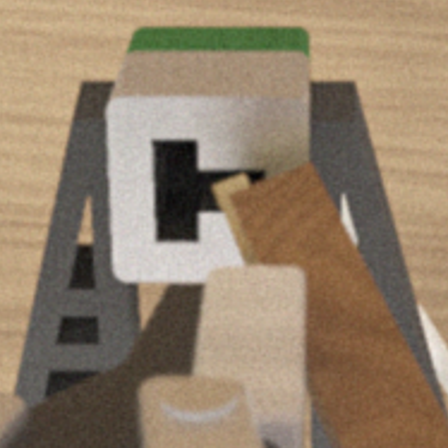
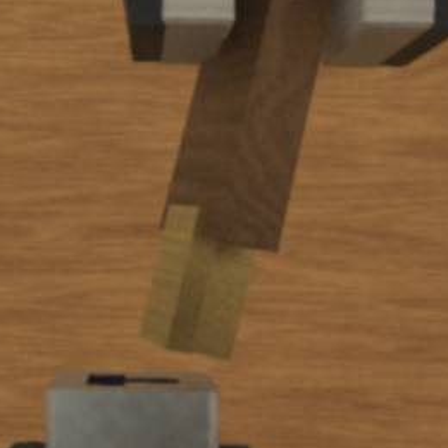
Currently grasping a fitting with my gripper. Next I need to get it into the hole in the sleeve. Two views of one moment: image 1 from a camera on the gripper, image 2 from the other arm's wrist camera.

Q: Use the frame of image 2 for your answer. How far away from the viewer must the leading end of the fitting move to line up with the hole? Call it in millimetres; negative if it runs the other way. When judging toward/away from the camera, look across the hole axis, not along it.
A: 0.1

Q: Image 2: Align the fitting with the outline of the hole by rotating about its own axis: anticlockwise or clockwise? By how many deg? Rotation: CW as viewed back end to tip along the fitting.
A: clockwise, 19°

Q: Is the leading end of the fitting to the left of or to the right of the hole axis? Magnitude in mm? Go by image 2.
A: right, 6.4 mm

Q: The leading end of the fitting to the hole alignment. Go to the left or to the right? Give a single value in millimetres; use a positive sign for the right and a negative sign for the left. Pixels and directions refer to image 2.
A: -6.4

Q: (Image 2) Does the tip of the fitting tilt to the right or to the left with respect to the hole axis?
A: left
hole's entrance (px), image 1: (209, 191)
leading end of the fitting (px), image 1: (275, 208)
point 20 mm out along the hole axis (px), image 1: (195, 281)
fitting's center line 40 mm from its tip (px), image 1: (377, 420)
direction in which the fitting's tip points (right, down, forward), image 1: [-0.19, -0.34, 0.92]
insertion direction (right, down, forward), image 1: [0.01, -0.34, 0.94]
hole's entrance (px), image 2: (133, 380)
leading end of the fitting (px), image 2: (188, 350)
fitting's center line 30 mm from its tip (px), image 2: (249, 94)
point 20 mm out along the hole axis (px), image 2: (136, 206)
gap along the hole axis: 3.6 mm
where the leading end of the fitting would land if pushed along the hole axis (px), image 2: (188, 381)
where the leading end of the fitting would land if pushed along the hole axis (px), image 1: (276, 193)
